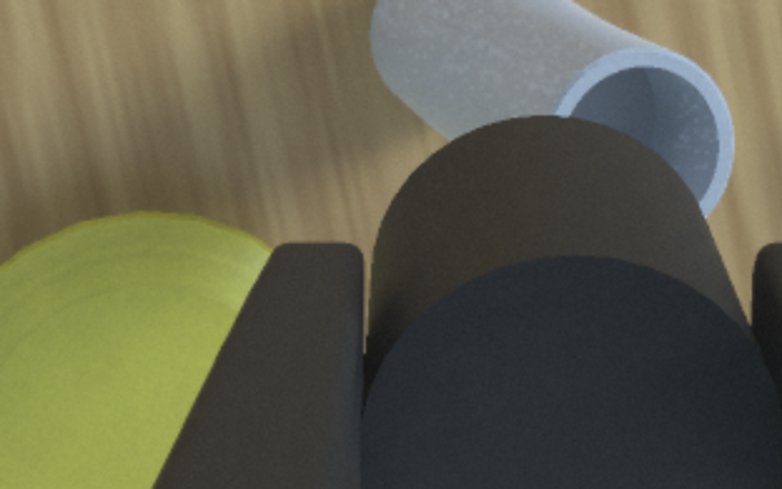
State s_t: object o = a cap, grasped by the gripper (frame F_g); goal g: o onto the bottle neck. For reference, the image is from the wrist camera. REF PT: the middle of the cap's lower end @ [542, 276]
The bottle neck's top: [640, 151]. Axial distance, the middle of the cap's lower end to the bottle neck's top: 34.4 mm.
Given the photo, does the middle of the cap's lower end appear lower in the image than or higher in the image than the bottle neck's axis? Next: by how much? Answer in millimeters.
0.1 mm lower

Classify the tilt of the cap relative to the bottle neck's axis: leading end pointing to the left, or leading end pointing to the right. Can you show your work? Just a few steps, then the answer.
Leading end at [542, 276]
20 mm back along its center line: [567, 426]
If it were straight, that would be at [642, 375]
The difference has a component of 70.3 px to the left
At about 14.47 px/mm, that's 70.3 / 14.47 = 4.9 mm
Its back end leans asin(4.9 / 20) = 14° that way, so its leading end points to the right
=> Right

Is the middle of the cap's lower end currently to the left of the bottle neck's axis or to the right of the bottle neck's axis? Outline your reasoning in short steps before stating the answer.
Leading end at [542, 276], bottle neck at [640, 151]
Gap along the axis ≈ 34.4 mm
Pushed straight on, it lands at [431, 166]
Its miss has a component of 209.4 px to the left
Scale that way ≈ 9.3 px/mm
Offset = 209.4 / 9.3 = 22.5 mm
=> Left

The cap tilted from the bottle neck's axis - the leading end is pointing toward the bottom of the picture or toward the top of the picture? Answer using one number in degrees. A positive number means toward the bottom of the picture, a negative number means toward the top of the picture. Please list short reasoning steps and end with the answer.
Leading end at [542, 276]
20 mm back along its center line: [567, 426]
If it were straight, that would be at [642, 375]
The difference has a component of 47.9 px toward the bottom of the picture
At about 15.22 px/mm, that's 47.9 / 15.22 = 3.1 mm
Its back end leans asin(3.1 / 20) = 9° that way, so its leading end points toward the top of the picture
=> -9
